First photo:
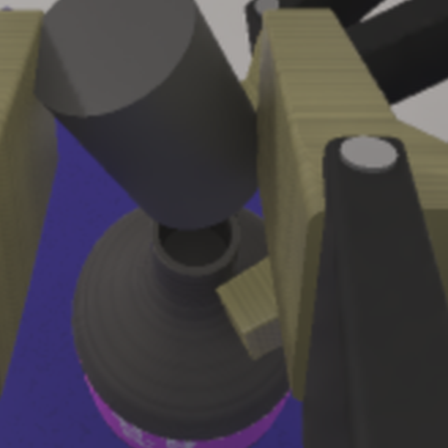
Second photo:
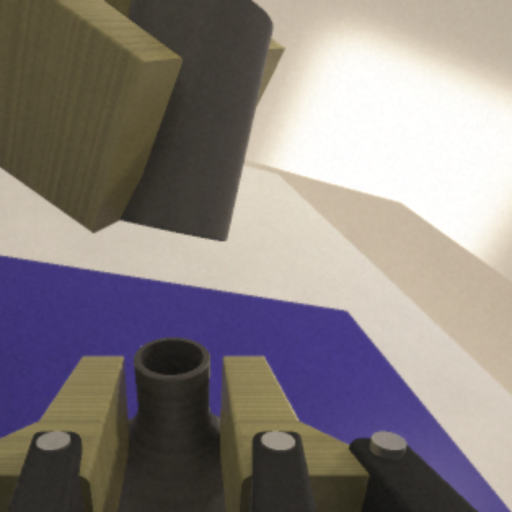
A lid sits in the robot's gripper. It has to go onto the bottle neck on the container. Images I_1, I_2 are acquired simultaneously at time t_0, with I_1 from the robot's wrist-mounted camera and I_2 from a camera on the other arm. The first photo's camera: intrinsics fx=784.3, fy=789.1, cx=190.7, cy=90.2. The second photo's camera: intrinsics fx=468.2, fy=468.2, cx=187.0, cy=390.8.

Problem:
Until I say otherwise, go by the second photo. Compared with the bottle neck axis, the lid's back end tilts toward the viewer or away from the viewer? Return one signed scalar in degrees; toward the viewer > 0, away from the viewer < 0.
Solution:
-17
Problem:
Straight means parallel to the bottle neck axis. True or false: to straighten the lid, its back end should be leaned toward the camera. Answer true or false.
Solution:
true
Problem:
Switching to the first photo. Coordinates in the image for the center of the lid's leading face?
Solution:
(199, 161)
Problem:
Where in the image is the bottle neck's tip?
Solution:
(195, 231)
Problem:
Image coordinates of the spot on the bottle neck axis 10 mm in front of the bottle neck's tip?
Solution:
(196, 205)
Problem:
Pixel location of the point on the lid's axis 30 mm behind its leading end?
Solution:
(109, 37)
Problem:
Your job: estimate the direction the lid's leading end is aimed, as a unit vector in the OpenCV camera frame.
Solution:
[0.35, 0.54, 0.77]
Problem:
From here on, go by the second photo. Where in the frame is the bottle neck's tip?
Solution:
(172, 356)
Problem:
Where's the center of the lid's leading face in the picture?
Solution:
(165, 228)
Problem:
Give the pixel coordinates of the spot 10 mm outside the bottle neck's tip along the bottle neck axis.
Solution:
(170, 312)
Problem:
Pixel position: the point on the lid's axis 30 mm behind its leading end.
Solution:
(202, 18)
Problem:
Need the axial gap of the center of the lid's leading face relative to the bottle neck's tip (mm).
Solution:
25.8 mm
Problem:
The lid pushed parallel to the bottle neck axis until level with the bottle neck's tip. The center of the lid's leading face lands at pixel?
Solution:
(170, 356)
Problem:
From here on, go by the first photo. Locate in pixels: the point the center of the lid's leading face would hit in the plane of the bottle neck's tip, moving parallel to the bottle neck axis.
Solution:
(196, 233)
